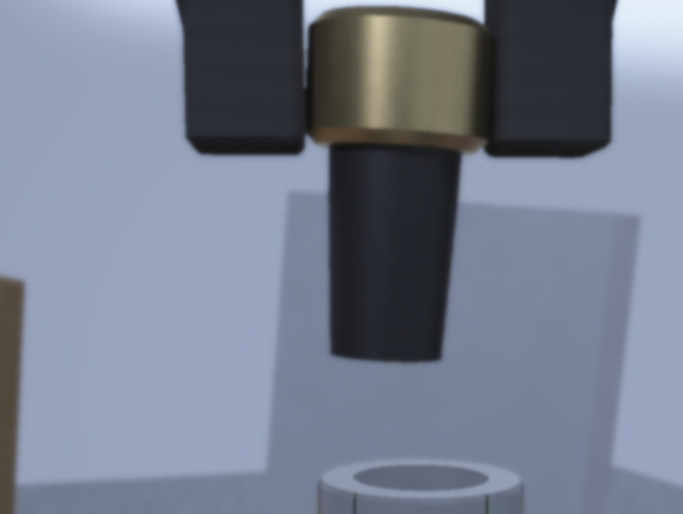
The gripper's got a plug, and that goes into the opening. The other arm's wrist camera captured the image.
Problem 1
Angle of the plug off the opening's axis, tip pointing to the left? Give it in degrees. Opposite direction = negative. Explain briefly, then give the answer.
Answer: Tip at (385, 356)
20 mm back along its center line: (397, 118)
If it were straight, that would be at (387, 118)
The difference has a component of 9.2 px to the right
At about 11.95 px/mm, that's 9.2 / 11.95 = 0.8 mm
Its back end leans asin(0.8 / 20) = 2° that way, so its tip points to the left
Answer: 2

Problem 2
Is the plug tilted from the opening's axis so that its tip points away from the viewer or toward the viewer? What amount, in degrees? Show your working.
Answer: If it were straight, the plug would be seen about 85° from end-on
It's seen about 84° from end-on
Its back end leans 85 - 84 = 1° toward the viewer, so its tip points away from the viewer
Answer: 1° away
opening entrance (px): (421, 477)
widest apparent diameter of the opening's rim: 135 px
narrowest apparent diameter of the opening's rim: 26 px
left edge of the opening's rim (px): (353, 476)
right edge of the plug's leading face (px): (441, 359)
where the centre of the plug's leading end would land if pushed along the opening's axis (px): (384, 478)
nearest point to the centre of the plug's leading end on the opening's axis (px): (422, 356)
